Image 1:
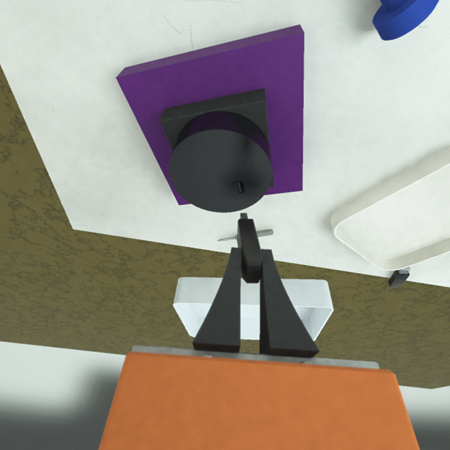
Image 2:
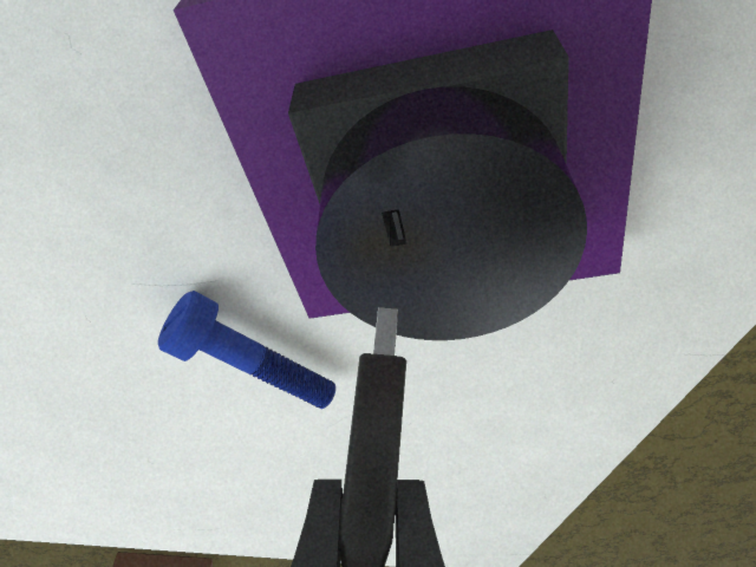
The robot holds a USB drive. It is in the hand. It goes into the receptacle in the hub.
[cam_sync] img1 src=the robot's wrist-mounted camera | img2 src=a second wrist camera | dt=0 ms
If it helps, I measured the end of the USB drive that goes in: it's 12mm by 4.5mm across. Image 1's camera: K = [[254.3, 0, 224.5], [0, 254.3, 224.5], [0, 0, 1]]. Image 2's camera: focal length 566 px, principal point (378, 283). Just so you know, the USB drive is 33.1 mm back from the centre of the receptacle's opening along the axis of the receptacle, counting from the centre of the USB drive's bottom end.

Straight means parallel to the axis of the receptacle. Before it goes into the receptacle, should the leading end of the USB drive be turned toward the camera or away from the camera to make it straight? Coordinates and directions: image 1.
toward
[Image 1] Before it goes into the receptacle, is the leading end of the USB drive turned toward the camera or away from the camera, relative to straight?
away
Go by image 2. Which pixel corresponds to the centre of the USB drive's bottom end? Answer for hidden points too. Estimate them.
(387, 318)
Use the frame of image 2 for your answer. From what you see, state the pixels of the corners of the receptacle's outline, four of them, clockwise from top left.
(381, 212), (399, 209), (407, 244), (390, 246)
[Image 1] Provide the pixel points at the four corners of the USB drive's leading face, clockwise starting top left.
(240, 212), (246, 212), (245, 227), (239, 227)
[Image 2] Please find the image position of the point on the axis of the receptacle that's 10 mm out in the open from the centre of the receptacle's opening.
(395, 252)
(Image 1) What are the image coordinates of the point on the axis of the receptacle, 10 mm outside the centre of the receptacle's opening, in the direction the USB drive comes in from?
(240, 196)
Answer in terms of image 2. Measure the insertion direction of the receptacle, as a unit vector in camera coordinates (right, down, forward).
[0.00, -0.70, 0.72]
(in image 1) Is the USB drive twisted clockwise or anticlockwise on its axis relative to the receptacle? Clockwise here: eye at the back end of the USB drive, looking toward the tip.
clockwise
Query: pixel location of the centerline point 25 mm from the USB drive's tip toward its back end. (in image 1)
(247, 241)
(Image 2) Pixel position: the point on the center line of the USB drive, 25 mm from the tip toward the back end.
(377, 427)
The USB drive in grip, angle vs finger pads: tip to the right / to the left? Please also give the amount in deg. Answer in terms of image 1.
5° left
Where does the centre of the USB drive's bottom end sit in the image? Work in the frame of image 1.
(243, 220)
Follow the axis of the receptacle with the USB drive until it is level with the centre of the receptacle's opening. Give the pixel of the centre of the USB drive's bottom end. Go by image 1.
(243, 187)
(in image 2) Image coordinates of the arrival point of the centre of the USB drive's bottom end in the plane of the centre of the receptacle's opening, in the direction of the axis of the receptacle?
(386, 228)
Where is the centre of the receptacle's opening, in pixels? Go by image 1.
(240, 187)
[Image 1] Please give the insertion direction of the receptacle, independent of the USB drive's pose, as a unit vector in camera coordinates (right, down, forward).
[0.06, -0.76, 0.65]
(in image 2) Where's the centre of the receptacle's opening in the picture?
(394, 228)
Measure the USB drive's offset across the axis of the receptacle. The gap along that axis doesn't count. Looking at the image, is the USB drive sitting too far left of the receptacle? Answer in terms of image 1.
No
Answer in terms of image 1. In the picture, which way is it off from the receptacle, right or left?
right
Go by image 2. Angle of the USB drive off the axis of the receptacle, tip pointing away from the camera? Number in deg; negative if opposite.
-17
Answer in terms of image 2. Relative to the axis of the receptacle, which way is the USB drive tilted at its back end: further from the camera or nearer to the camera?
further
